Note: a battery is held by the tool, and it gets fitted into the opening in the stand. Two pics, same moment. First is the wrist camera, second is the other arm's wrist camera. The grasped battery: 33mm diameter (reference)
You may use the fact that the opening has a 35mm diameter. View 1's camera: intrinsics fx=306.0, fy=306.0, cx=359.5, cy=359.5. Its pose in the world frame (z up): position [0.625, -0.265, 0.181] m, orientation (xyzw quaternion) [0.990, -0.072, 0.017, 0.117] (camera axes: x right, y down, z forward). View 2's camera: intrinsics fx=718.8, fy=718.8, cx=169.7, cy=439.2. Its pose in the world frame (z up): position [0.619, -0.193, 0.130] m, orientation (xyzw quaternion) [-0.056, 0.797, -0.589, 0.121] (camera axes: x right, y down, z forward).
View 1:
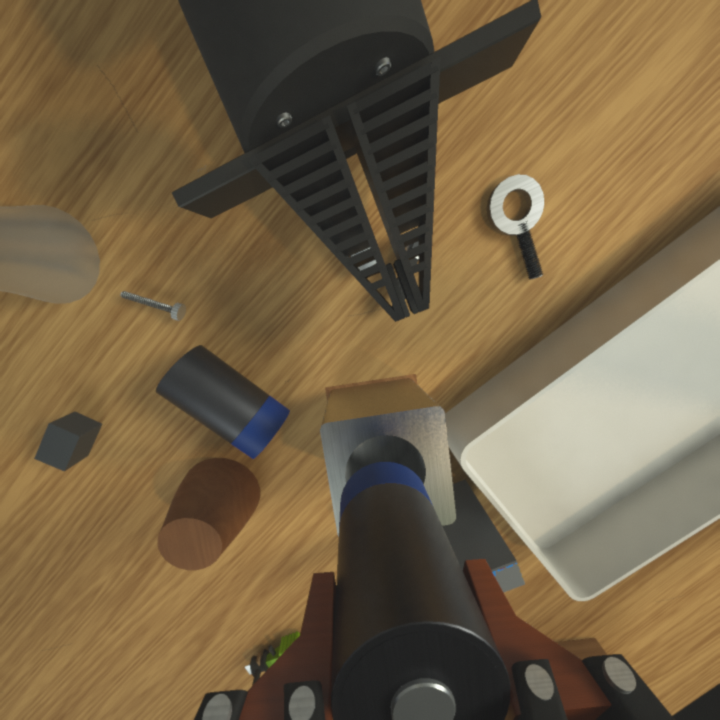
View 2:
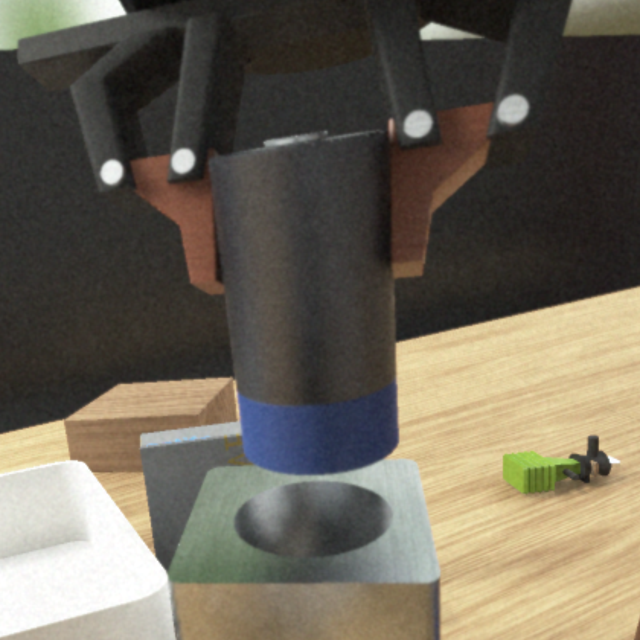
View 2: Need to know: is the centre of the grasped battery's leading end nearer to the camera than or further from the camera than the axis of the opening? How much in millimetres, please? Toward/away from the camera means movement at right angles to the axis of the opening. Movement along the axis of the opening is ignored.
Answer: Further, 1.9 mm

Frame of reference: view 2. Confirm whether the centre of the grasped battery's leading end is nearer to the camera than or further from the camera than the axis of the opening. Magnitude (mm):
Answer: Further, 1.9 mm

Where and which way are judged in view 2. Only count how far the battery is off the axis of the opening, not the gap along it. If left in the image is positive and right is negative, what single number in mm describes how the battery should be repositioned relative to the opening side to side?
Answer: +3.1 mm
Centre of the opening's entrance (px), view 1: (385, 474)
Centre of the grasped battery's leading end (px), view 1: (383, 502)
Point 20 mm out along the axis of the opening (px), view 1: (392, 501)
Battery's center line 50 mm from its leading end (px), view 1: (410, 640)
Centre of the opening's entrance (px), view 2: (311, 515)
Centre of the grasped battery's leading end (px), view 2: (319, 443)
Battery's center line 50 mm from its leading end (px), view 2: (300, 204)
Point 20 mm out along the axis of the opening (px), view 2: (304, 433)
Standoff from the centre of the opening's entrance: 16.5 mm
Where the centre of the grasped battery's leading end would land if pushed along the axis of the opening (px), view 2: (325, 510)
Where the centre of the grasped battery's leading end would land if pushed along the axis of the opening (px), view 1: (379, 479)
